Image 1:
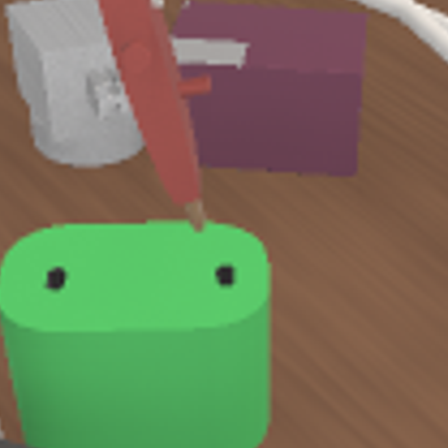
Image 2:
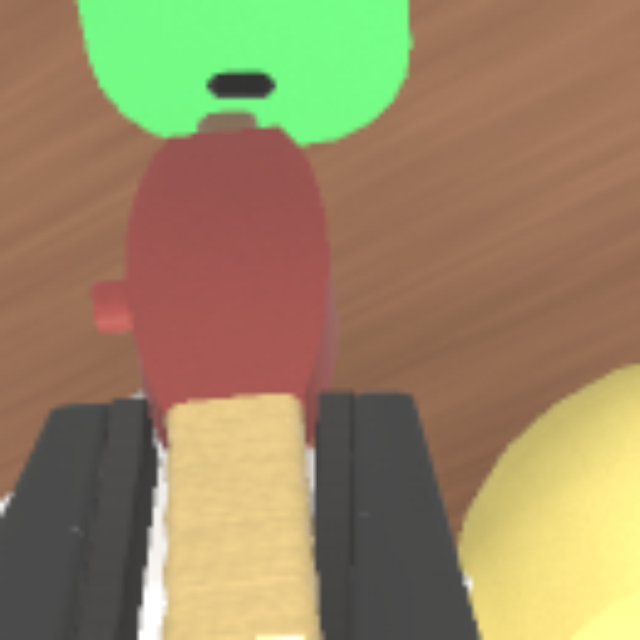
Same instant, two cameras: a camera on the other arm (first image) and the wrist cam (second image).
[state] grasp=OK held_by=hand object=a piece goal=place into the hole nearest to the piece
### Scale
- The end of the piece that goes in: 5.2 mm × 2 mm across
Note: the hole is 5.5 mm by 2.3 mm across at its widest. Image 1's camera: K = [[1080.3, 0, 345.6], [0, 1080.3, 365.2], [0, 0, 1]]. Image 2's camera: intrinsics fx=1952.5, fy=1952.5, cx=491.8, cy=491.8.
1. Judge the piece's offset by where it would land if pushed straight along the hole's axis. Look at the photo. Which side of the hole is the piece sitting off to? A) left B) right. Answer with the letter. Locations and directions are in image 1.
A
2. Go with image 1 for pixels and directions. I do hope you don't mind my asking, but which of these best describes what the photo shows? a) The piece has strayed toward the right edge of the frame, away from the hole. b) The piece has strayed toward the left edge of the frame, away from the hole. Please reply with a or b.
b
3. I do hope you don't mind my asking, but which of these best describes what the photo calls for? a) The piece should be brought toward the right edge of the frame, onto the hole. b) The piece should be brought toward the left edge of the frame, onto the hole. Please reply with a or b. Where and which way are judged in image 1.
a
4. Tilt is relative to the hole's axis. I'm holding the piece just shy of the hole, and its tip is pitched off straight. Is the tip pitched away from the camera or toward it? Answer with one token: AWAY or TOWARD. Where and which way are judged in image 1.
TOWARD
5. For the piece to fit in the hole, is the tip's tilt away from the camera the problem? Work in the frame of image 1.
No
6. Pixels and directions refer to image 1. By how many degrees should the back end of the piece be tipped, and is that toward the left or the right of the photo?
13.3°, toward the right.
